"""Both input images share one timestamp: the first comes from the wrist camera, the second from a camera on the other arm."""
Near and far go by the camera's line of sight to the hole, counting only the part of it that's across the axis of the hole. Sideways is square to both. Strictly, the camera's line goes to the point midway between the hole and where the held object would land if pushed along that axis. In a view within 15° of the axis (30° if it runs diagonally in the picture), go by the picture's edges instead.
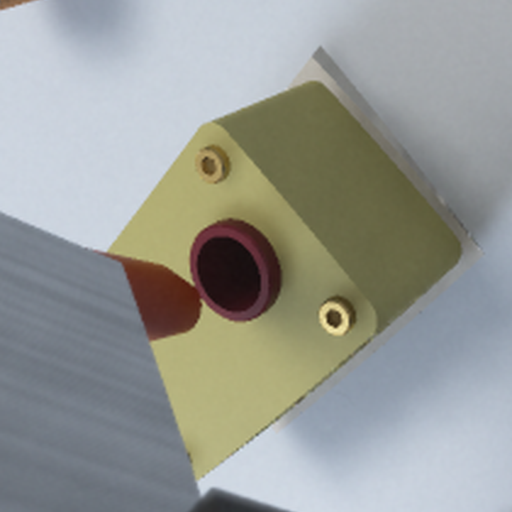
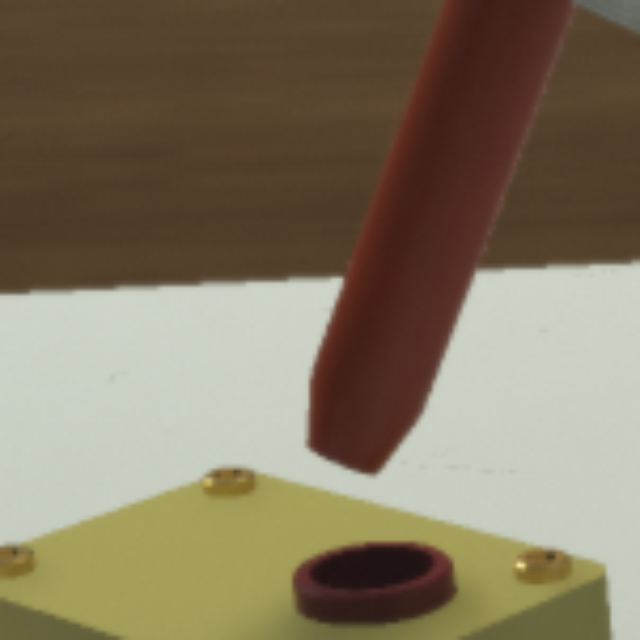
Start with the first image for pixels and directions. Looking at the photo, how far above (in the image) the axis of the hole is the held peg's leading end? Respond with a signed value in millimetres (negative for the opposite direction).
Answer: -1.0
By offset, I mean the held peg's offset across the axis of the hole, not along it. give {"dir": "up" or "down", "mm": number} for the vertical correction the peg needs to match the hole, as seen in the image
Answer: {"dir": "up", "mm": 1.0}
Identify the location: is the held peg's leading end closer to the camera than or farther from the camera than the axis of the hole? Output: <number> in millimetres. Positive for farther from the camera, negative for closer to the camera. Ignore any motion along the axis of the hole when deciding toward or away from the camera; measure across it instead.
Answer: 1.3
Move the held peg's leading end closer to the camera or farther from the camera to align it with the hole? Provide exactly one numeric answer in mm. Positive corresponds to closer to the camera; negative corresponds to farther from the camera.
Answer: 1.3
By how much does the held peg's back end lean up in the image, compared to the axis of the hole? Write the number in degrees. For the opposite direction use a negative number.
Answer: 26.7
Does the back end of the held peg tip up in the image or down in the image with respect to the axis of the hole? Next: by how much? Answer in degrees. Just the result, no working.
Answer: up, 26.7 degrees
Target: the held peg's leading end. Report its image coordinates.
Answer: (183, 308)
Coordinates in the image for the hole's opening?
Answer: (228, 274)
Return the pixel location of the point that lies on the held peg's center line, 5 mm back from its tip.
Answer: (159, 304)
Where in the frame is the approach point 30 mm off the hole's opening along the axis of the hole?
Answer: (97, 349)
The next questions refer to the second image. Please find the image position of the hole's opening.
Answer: (372, 567)
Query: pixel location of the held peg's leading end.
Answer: (342, 459)
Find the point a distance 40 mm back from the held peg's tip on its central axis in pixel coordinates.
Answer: (494, 46)
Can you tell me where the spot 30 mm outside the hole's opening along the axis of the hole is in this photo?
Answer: (332, 254)
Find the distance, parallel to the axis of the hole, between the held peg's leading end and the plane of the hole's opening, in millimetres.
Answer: 10.7 mm
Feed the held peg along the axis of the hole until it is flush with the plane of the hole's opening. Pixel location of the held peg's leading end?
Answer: (356, 566)
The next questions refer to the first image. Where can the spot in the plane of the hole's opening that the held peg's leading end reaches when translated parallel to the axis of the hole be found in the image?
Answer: (225, 283)
